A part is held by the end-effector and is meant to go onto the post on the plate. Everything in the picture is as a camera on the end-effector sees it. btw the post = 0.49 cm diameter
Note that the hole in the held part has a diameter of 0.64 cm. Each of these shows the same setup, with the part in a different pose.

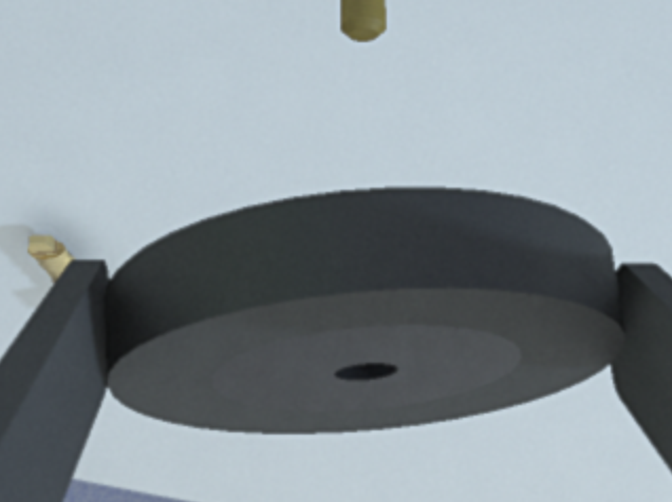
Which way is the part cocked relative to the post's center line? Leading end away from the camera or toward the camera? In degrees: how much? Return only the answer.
0 degrees
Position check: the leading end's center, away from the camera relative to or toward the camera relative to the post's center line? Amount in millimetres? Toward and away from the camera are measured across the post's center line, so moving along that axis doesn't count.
Away, 2 mm
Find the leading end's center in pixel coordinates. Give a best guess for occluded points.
(358, 280)
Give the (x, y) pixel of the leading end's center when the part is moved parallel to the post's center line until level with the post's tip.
(355, 42)
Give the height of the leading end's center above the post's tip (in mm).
27 mm

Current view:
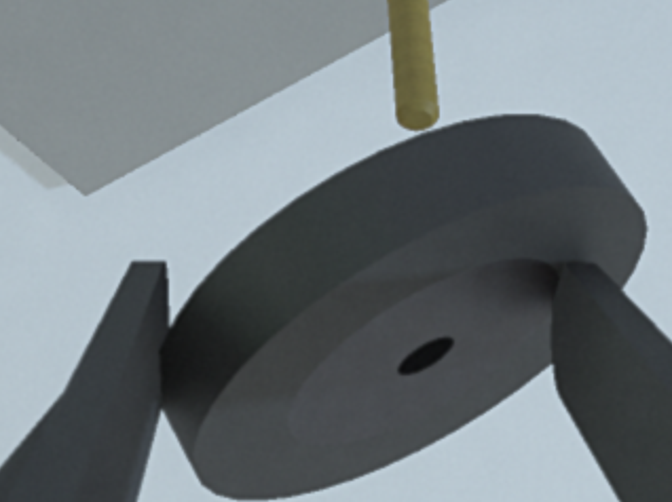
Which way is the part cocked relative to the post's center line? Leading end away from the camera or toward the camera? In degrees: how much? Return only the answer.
Toward, 15 degrees
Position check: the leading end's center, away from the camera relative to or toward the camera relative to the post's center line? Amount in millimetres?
Toward, 1 mm
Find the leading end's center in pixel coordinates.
(379, 280)
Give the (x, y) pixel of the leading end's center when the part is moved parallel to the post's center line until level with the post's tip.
(369, 121)
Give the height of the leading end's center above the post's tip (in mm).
23 mm

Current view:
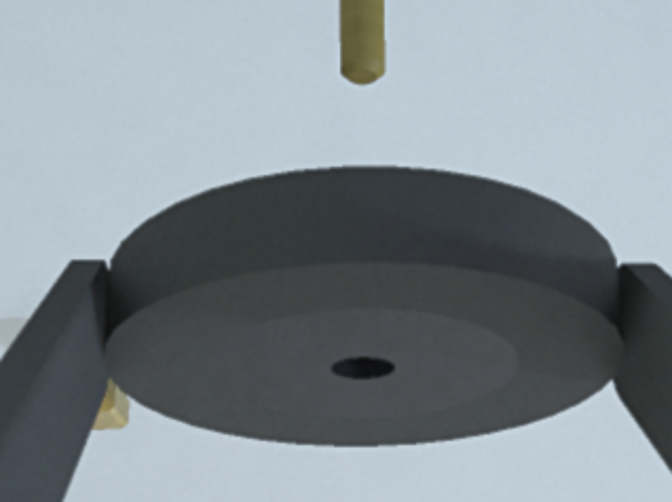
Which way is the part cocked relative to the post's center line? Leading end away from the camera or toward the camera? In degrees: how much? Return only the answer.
0 degrees
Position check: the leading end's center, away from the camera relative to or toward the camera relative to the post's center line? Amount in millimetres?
0 mm
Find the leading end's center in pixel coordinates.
(361, 278)
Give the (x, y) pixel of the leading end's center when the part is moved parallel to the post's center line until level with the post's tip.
(359, 79)
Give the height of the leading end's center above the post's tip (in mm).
23 mm

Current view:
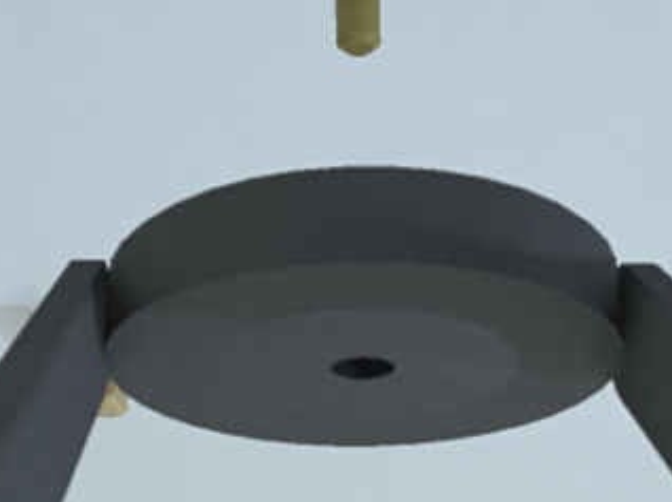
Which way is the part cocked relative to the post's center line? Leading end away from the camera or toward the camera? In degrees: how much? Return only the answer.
0 degrees
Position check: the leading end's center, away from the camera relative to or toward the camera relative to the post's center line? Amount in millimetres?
0 mm
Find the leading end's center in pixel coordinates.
(361, 278)
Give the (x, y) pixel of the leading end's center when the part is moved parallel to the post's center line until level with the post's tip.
(358, 49)
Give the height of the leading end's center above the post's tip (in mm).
27 mm

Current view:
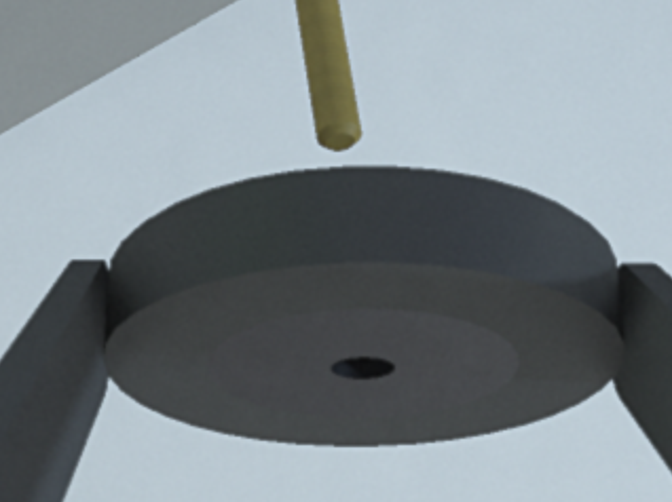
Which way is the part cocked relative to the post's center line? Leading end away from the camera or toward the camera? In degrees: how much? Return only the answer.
Toward, 8 degrees
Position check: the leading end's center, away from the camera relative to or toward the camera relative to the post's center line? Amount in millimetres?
Away, 1 mm
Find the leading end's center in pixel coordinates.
(361, 278)
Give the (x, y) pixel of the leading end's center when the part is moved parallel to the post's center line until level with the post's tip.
(340, 150)
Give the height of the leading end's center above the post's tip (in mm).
16 mm
